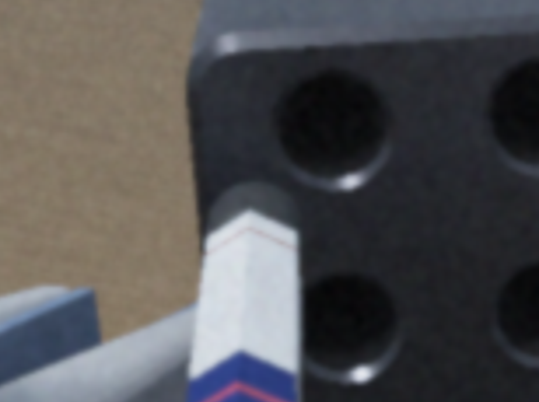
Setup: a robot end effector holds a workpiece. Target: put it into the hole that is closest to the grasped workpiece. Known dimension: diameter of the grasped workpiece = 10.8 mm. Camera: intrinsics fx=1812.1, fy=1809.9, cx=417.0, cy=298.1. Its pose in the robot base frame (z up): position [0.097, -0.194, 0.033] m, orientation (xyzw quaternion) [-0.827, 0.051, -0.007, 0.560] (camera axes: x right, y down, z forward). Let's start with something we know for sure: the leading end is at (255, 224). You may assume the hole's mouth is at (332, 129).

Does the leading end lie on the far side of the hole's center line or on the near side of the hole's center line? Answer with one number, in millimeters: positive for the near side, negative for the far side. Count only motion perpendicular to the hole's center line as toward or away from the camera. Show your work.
Leading end at (255, 224), hole at (332, 129)
Gap along the axis ≈ 36.4 mm
Pushed straight in, it lands at (261, 133)
Its miss has a component of 3.4 px to the far side
Scale that way ≈ 7.26 px/mm
Offset = 3.4 / 7.26 = 0.5 mm
So: -0.5
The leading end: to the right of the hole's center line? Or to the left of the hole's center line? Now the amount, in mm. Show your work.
Leading end at (255, 224), hole at (332, 129)
Gap along the axis ≈ 36.4 mm
Pushed straight in, it lands at (261, 133)
Its miss has a component of 71.4 px left
Scale that way ≈ 7.57 px/mm
Offset = 71.4 / 7.57 = 9.4 mm
So: Left, 9.4 mm
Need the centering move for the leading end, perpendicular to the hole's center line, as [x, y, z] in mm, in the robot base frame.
[9.4, -0.3, -0.2]
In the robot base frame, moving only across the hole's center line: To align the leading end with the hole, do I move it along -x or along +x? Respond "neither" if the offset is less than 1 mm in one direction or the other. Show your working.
Move right ≈ 9.4 mm, along [1.00, -0.03, -0.07]
Move to the far side ≈ -0.5 mm, along [-0.07, 0.00, -1.00]
x: 9.4 × 1.0 + -0.5 × -0.07 = 9.4 mm
So: +x
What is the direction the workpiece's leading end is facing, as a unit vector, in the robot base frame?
[0.03, 1.00, 0.00]
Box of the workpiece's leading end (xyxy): [216, 188, 294, 260]
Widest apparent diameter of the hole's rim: 110 px
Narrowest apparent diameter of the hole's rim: 105 px
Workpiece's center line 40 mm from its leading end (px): (247, 367)
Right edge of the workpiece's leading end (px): (294, 224)
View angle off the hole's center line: 16°
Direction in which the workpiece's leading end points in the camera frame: [-0.06, -0.37, 0.93]
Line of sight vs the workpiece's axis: 19°
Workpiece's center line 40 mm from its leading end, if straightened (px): (247, 367)
